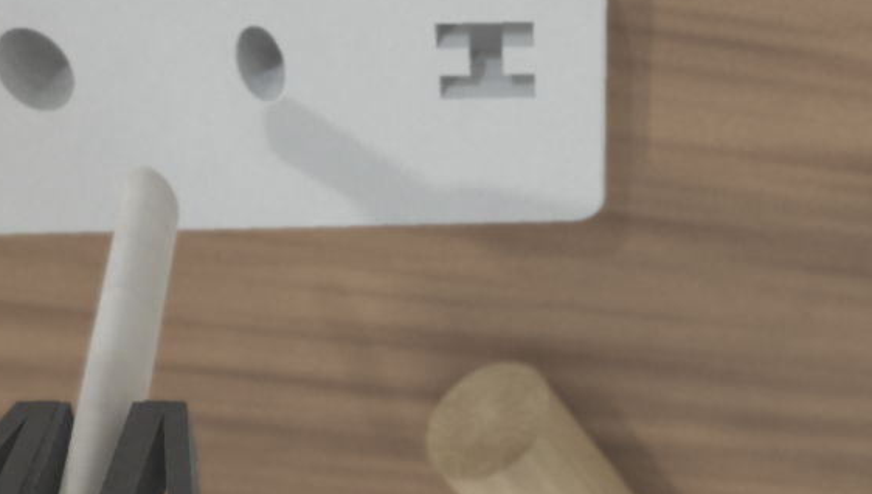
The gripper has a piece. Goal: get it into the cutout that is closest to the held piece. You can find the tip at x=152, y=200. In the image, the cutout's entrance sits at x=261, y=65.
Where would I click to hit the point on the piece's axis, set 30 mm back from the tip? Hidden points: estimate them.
x=98, y=479
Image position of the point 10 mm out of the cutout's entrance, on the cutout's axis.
x=247, y=129
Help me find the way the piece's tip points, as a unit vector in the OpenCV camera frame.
[-0.06, -0.73, 0.68]
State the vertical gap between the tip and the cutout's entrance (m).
0.0187 m
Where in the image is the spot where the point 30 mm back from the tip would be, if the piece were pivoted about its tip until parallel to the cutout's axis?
x=81, y=462
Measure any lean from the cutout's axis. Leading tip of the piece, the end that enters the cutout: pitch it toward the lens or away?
Away
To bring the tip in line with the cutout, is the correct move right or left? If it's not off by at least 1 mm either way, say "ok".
Right
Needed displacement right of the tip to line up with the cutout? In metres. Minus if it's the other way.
0.0071
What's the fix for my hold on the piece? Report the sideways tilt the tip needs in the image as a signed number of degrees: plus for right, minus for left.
3.0°
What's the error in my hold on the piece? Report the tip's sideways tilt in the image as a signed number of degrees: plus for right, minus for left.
-3.0°
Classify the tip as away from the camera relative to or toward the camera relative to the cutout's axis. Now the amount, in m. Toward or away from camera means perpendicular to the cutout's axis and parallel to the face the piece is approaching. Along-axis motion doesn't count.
Away, 0.0038 m
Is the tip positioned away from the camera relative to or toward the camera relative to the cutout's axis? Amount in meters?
Away, 0.0038 m
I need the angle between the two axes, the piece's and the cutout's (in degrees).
5.0°
